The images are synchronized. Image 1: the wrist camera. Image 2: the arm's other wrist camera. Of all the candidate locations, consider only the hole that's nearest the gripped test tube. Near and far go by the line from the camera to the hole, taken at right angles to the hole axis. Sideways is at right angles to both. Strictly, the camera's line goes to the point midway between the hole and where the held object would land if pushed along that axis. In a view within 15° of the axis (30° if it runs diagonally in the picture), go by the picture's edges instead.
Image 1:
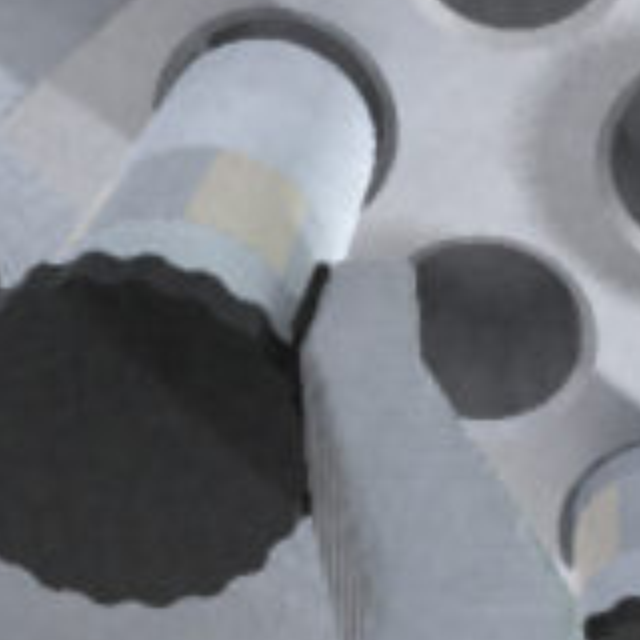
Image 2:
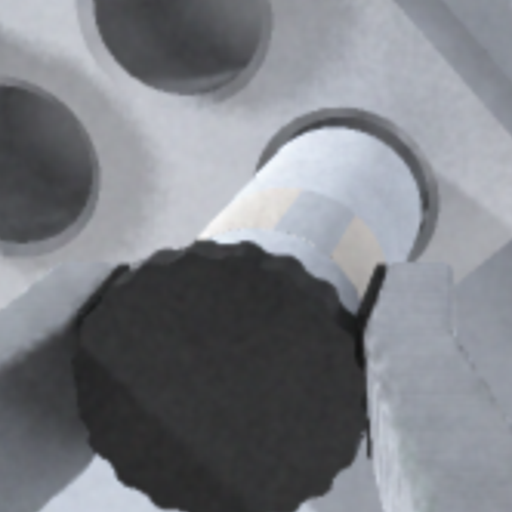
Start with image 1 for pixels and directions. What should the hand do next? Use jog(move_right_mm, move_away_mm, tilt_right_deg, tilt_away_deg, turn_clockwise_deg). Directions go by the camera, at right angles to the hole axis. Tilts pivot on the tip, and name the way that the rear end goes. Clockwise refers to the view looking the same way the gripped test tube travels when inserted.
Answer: jog(-0.1, -0.1, 0, 0, 0)
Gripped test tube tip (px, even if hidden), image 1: [270, 138]
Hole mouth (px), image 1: [275, 125]
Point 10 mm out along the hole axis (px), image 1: [262, 153]
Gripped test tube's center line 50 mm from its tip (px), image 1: [184, 316]
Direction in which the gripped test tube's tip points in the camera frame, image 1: [0.00, -0.44, 0.90]
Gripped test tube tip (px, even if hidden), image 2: [341, 205]
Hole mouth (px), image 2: [346, 199]
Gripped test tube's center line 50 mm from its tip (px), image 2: [272, 312]
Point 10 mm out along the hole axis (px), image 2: [335, 216]
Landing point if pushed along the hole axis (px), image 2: [345, 198]
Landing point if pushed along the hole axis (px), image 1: [276, 126]
